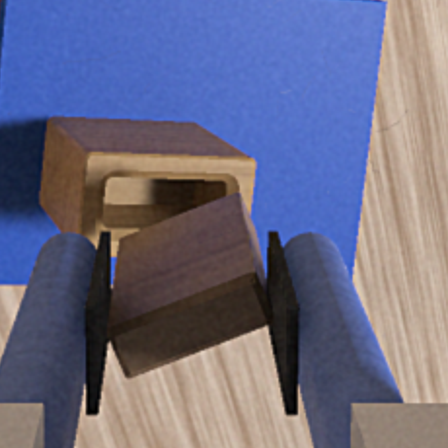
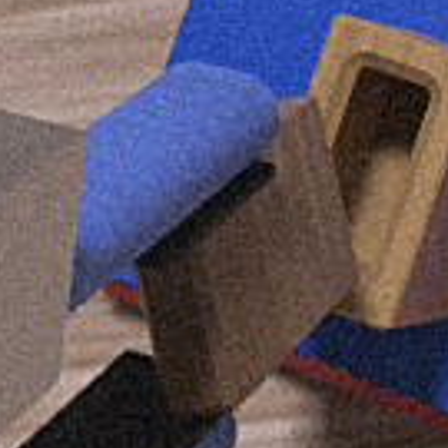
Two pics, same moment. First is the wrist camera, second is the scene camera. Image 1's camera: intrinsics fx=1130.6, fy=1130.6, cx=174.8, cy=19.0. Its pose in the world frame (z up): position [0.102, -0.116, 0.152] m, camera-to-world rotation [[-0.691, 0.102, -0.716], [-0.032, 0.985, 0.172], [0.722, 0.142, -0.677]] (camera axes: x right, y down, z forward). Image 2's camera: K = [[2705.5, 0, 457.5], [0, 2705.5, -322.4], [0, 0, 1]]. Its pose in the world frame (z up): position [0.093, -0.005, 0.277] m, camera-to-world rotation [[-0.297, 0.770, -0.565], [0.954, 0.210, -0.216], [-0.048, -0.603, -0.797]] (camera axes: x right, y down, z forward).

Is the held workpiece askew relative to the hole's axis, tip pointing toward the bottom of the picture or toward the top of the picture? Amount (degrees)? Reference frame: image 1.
0°
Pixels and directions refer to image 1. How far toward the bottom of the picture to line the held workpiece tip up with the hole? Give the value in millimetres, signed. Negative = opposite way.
0
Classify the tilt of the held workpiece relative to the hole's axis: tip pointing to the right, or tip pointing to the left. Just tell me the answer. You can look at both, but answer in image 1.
right
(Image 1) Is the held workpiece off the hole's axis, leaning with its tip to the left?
no
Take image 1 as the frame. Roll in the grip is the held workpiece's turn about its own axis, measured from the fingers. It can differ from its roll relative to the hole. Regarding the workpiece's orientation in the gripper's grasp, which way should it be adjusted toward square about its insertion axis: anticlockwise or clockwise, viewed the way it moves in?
Clockwise
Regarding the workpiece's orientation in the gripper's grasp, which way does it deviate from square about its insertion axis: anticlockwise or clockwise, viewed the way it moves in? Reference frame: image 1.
Anticlockwise
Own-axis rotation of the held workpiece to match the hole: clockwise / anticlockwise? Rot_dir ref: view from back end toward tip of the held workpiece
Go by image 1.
clockwise
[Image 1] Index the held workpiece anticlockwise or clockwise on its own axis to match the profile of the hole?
clockwise
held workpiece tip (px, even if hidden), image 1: (187, 233)
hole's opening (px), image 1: (168, 206)
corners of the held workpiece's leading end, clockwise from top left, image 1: (123, 238), (237, 193), (251, 229), (138, 273)
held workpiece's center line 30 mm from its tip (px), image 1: (190, 321)
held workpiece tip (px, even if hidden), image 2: (310, 188)
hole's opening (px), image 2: (360, 170)
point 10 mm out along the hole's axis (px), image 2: (332, 169)
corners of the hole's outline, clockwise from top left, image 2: (357, 62), (430, 88), (364, 280), (291, 251)
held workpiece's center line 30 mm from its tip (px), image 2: (184, 304)
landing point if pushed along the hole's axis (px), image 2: (351, 189)
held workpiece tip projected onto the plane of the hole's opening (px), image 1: (156, 204)
